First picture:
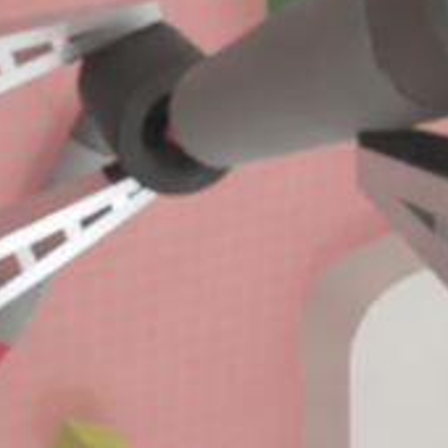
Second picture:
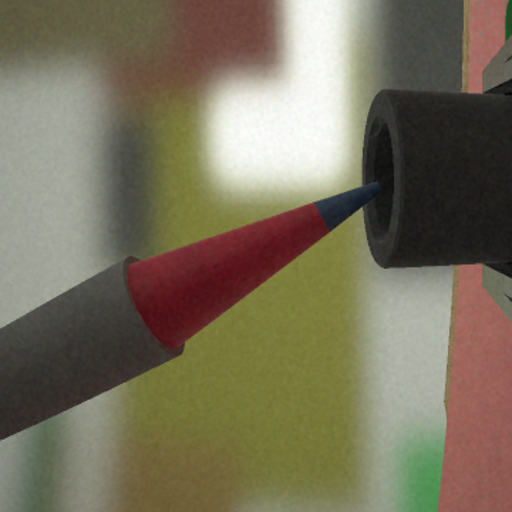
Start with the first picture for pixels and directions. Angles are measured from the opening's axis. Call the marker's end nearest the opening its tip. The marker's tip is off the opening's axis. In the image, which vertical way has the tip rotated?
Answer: Down
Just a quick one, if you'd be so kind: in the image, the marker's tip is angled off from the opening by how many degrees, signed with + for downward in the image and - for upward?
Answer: +27.9°
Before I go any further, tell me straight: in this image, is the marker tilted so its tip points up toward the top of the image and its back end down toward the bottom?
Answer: No
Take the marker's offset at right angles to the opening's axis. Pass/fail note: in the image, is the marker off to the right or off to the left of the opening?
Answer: Off to the left
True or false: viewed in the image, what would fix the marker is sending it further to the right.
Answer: True
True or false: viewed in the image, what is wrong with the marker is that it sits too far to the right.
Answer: False
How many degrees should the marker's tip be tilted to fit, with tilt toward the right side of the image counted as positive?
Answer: -4.2°
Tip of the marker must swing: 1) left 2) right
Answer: 1
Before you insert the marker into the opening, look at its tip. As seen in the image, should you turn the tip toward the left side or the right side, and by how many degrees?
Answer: The left side, 4.2 degrees
